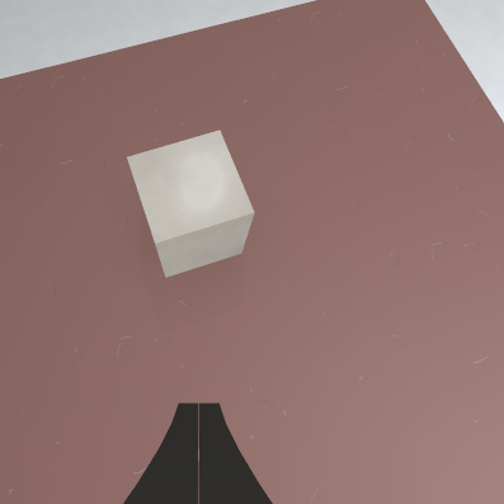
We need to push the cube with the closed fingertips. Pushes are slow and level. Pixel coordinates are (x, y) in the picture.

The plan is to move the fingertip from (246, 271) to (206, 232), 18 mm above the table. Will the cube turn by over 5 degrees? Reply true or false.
false
